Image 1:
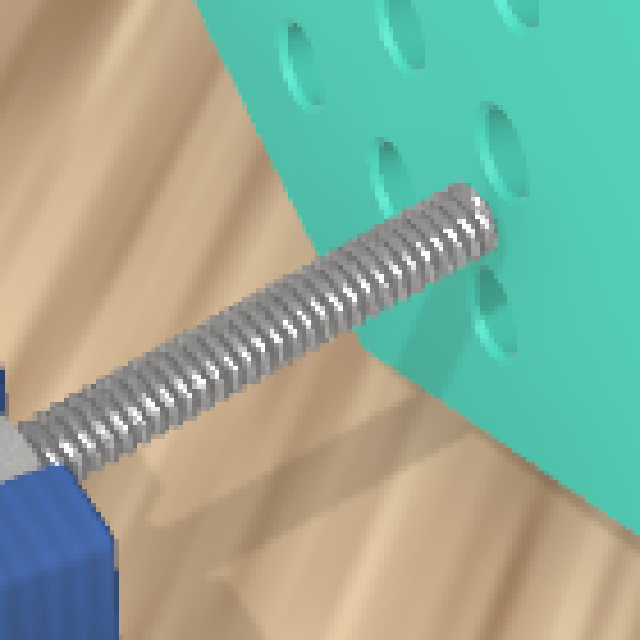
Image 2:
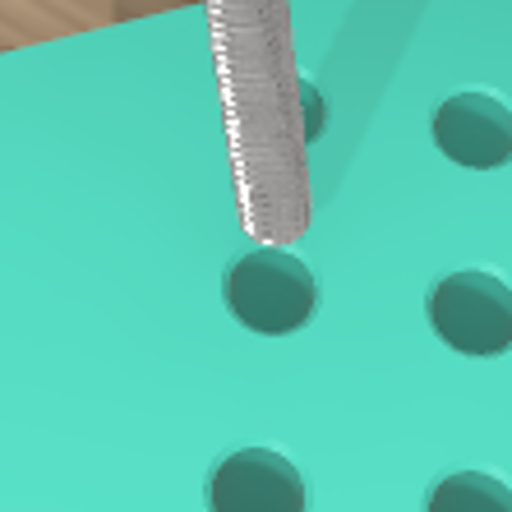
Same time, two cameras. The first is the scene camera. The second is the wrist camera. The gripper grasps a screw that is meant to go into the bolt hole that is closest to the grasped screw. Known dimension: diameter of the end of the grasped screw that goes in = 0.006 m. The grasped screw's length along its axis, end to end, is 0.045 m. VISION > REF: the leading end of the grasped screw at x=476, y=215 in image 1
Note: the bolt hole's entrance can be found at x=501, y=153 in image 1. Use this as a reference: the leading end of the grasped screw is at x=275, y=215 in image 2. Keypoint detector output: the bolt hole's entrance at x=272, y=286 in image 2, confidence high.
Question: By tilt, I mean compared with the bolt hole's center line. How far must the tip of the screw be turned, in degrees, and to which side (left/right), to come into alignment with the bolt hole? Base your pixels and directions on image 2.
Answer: 9 degrees, left
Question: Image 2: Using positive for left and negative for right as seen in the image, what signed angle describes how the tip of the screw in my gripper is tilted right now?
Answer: -9°
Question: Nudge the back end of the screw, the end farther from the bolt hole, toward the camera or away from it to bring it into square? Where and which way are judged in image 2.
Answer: Toward the camera
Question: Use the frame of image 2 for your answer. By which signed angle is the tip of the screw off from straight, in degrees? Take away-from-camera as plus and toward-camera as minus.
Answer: -5°
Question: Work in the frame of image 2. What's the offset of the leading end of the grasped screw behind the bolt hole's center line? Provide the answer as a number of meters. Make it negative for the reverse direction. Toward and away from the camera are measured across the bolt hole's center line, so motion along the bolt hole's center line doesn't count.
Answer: 0.005
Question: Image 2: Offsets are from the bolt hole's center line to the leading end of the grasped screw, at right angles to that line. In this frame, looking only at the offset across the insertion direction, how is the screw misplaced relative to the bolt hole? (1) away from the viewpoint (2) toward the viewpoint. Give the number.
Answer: 1
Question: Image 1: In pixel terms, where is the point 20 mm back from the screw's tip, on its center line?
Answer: x=253, y=339
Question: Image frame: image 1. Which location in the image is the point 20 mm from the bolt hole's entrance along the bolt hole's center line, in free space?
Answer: x=254, y=233
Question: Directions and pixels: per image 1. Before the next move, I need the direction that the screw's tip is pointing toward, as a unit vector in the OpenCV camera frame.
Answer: [0.79, -0.44, 0.43]
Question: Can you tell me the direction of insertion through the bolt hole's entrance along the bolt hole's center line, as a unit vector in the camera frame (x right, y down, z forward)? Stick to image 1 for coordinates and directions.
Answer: [0.87, -0.29, 0.40]
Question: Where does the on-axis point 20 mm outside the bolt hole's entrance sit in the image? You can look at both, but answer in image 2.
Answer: x=292, y=168
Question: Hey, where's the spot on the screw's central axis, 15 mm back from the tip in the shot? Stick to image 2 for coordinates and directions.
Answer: x=260, y=105
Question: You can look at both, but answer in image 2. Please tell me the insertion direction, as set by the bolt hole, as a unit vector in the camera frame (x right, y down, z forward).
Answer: [-0.02, 0.63, 0.77]
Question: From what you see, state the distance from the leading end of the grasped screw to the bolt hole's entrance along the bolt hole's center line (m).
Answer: 0.002
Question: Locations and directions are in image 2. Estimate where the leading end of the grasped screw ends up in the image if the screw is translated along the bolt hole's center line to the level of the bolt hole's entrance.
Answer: x=274, y=226
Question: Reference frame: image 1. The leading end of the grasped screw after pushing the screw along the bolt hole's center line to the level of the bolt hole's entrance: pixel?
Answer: x=499, y=207
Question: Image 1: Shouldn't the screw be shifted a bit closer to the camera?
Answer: Yes
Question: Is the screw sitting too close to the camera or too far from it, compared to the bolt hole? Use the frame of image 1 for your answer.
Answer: Too far
